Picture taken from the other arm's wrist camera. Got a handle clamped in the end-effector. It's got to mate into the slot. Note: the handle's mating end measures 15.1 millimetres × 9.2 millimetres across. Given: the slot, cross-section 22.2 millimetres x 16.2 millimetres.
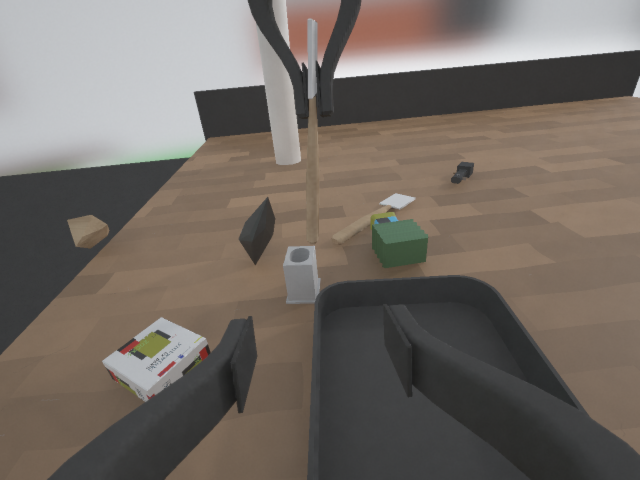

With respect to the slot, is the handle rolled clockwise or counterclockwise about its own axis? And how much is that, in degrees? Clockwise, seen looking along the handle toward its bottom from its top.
Clockwise, 2°

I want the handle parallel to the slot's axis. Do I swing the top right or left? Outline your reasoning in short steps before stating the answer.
Bottom at (312, 241)
50 mm back along its center line: (312, 182)
If it were straight, that would be at (306, 182)
The difference has a component of 6.0 px right
At about 1.38 px/mm, that's 6.0 / 1.38 = 4.3 mm
Its top leans asin(4.3 / 50) = 5° that way, so its bottom points left
Final answer: Left

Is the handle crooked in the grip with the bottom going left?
Yes

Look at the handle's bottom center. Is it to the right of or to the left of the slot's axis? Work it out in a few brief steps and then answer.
Bottom at (312, 241), slot at (299, 255)
Gap along the axis ≈ 11.9 mm
Pushed straight in, it lands at (314, 254)
Its miss has a component of 14.6 px right
Scale that way ≈ 1.22 px/mm
Offset = 14.6 / 1.22 = 12.0 mm
Final answer: Right

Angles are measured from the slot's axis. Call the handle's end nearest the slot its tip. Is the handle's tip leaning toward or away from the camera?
It's leaning away from the camera.

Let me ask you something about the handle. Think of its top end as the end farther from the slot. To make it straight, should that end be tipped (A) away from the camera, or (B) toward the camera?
A

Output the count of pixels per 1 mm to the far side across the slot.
0.6

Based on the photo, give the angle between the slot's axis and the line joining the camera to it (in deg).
58°

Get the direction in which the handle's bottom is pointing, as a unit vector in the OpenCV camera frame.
[-0.01, 0.86, 0.51]

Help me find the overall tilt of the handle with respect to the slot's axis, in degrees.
5°
